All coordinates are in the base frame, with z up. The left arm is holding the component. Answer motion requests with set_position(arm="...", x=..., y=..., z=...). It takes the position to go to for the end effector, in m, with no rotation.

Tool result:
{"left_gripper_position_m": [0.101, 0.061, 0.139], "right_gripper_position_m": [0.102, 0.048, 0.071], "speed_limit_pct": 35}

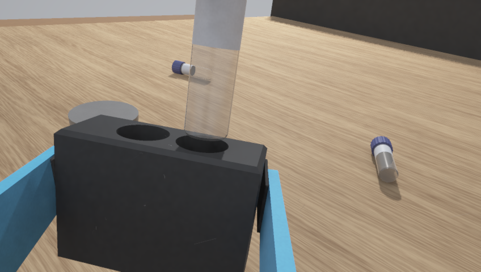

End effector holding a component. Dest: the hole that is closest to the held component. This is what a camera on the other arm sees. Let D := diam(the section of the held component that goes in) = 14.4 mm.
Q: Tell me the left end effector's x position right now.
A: 0.101 m
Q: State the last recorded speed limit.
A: 35%
